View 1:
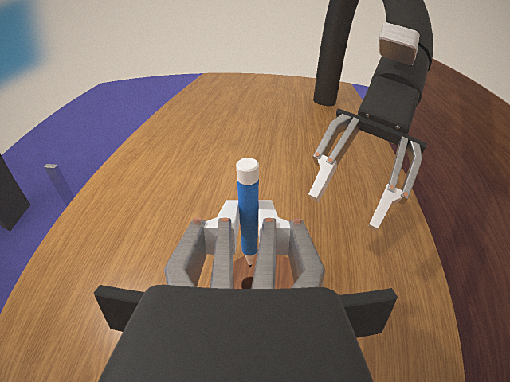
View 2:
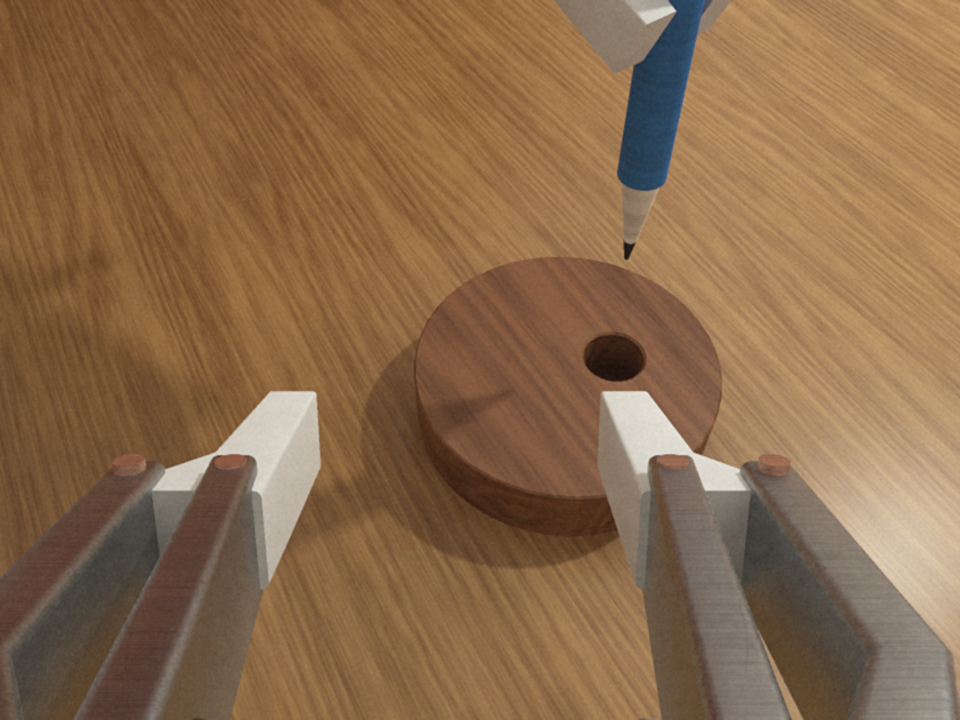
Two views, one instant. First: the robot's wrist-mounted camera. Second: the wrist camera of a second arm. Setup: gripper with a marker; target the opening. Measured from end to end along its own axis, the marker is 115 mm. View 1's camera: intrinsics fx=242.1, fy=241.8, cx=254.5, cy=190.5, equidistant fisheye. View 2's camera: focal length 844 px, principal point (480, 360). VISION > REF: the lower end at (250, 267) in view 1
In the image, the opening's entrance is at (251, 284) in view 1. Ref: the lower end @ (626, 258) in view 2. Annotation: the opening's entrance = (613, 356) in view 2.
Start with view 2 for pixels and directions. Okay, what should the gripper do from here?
It's lined up and straight, so push it straight in.
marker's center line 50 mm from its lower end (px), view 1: (249, 234)
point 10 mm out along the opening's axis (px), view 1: (250, 280)
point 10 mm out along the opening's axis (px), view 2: (617, 336)
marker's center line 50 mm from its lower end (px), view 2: (654, 108)
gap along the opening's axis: 42.3 mm
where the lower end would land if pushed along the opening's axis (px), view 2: (608, 351)
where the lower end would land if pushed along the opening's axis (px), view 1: (250, 286)
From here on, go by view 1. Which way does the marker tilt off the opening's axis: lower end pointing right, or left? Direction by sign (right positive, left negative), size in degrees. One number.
0
